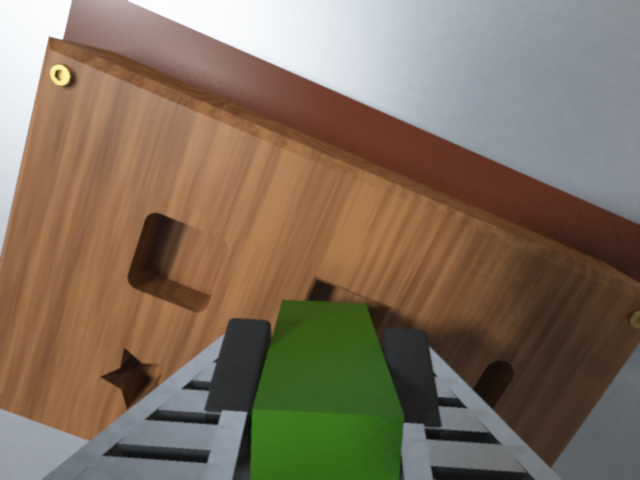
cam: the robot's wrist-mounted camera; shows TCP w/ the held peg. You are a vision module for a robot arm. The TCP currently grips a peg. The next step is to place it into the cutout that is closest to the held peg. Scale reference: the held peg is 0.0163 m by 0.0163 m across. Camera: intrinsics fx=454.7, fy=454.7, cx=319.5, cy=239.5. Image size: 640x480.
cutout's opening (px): (337, 327)
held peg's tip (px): (321, 341)
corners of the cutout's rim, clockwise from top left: (316, 280), (389, 309), (357, 372), (287, 345)
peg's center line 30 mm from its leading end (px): (323, 427)
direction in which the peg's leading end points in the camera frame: [0.00, -0.16, 0.99]
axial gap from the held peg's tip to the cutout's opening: 8.4 mm
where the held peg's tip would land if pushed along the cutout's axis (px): (323, 321)
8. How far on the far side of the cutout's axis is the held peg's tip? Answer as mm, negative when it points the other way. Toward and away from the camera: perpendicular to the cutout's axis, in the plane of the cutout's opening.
-1.3
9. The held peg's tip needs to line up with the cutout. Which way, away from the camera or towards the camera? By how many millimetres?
away, 1.3 mm
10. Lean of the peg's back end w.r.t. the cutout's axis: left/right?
right
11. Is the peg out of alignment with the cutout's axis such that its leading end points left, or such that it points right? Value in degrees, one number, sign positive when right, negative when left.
-2
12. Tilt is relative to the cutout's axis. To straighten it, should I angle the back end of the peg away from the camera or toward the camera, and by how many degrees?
Away from the camera, 7 degrees
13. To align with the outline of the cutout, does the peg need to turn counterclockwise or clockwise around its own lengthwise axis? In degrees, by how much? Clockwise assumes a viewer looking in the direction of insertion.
clockwise, 20°
